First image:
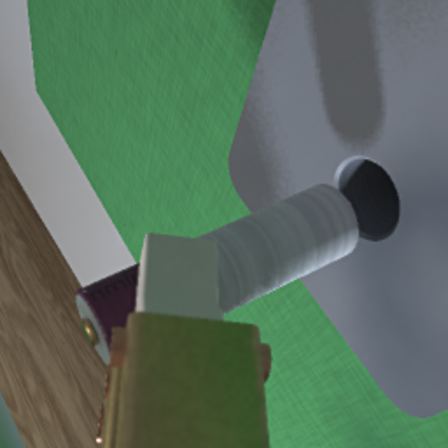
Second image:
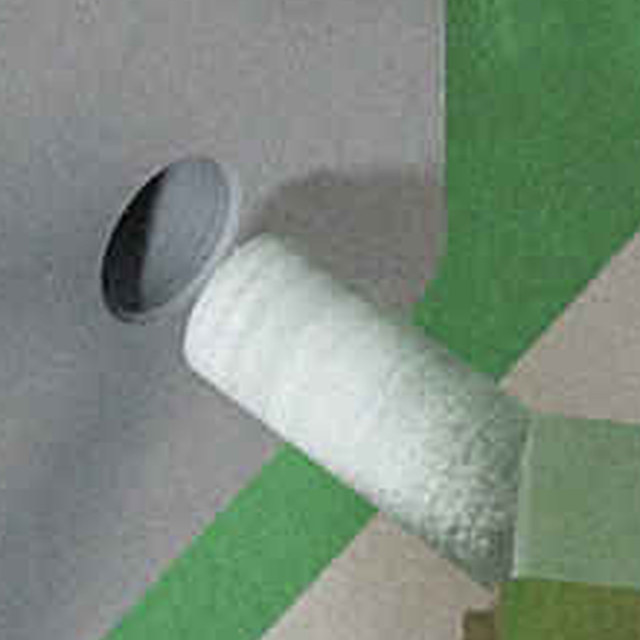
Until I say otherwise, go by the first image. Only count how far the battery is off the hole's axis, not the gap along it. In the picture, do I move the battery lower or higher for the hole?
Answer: Move it higher in the picture.
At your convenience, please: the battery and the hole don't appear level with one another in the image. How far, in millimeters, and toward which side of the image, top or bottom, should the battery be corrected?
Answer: Toward the top, 1 mm
